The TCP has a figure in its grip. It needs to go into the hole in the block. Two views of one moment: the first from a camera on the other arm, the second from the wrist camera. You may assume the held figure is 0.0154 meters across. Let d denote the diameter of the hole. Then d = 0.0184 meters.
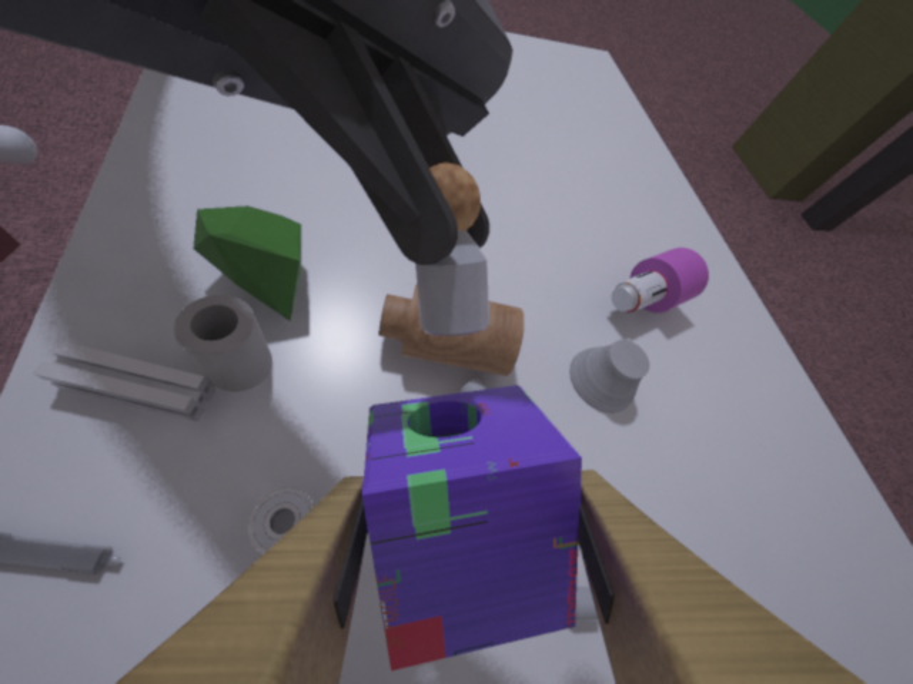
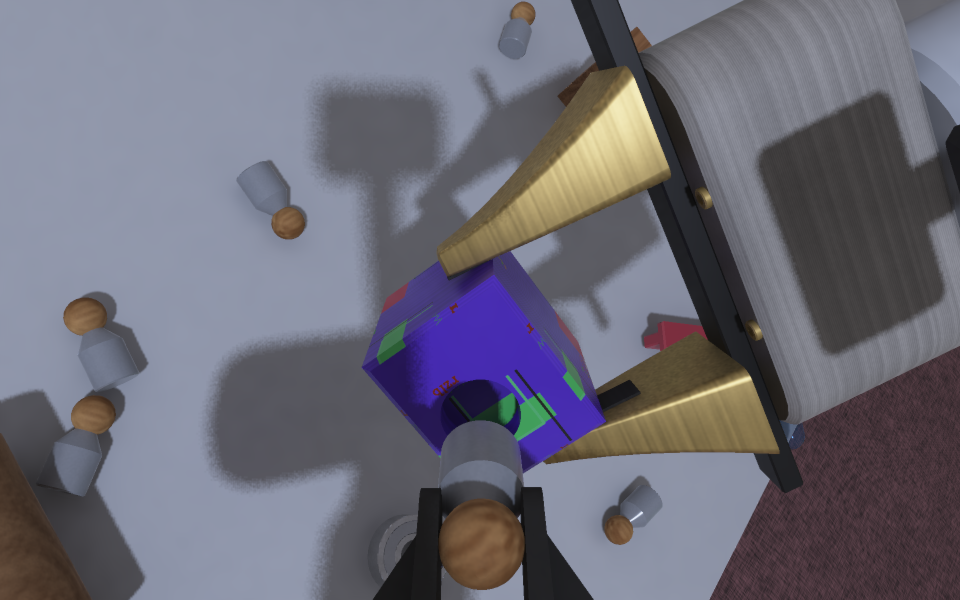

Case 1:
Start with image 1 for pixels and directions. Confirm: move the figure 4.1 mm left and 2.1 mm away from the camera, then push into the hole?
Yes. It's already straight, so go ahead.
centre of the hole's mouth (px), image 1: [444, 417]
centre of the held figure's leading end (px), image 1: [455, 326]
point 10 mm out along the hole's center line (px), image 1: [441, 380]
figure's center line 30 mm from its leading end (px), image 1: [445, 182]
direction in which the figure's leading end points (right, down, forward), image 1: [0.06, 0.95, 0.30]
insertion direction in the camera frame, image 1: [0.06, 0.95, 0.30]
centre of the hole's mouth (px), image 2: [480, 416]
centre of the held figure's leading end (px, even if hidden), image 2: [480, 454]
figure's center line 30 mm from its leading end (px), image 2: [481, 558]
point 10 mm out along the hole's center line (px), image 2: [480, 438]
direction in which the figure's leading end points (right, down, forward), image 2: [0.00, -0.34, 0.94]
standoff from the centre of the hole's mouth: 23.7 mm
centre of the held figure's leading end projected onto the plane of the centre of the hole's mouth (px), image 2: [480, 397]
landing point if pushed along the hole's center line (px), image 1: [461, 420]
